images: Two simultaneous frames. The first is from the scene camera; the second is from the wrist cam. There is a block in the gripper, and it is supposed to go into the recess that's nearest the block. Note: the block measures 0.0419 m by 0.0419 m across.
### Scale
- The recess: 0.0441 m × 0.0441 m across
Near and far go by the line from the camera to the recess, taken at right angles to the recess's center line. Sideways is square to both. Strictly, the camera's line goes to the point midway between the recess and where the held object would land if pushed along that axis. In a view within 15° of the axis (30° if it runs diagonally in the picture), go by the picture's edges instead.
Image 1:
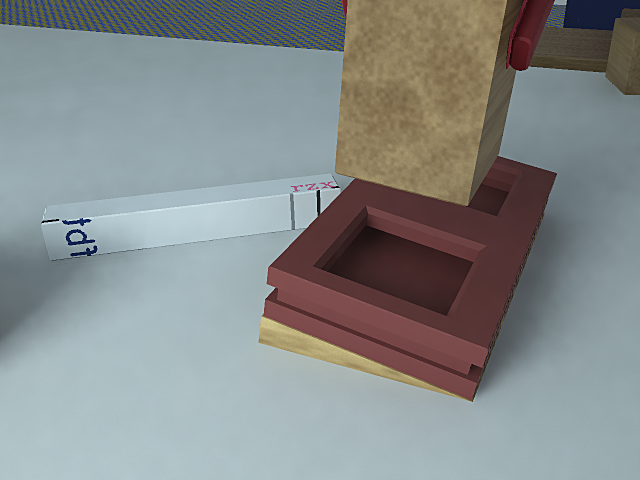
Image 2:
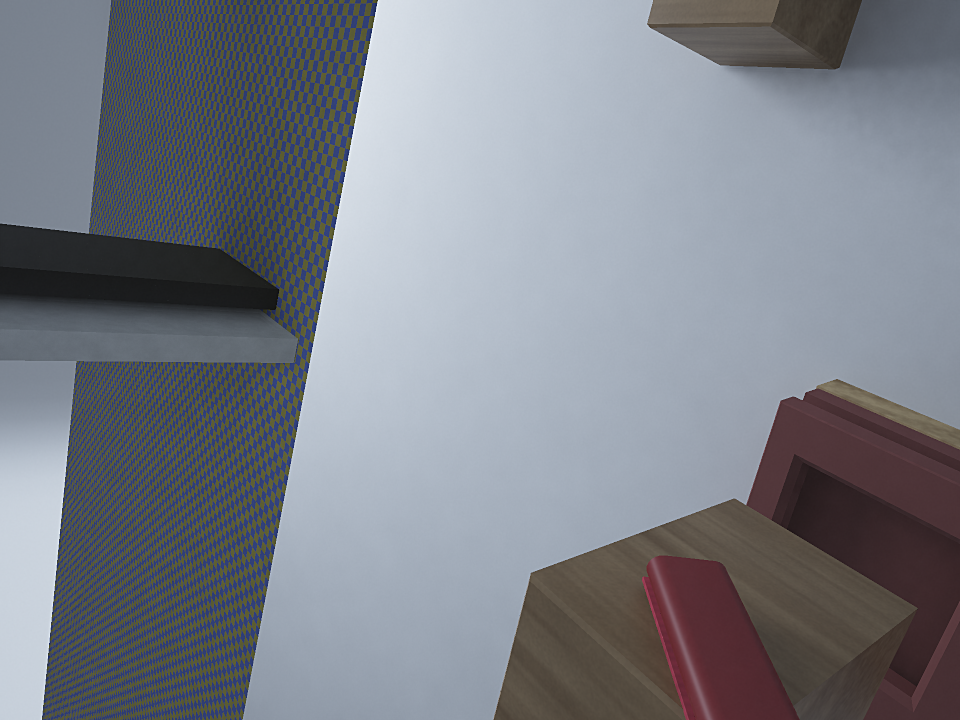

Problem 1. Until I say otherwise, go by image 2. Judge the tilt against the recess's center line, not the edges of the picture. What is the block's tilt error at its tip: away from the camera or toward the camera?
The tip is off by 4° away from the camera.
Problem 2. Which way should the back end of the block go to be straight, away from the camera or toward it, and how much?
Away from the camera, 4 degrees.
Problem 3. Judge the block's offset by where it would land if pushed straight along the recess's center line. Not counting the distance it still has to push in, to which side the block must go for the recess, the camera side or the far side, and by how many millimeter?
To the far side, 2.0 mm.
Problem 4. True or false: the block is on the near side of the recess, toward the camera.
True
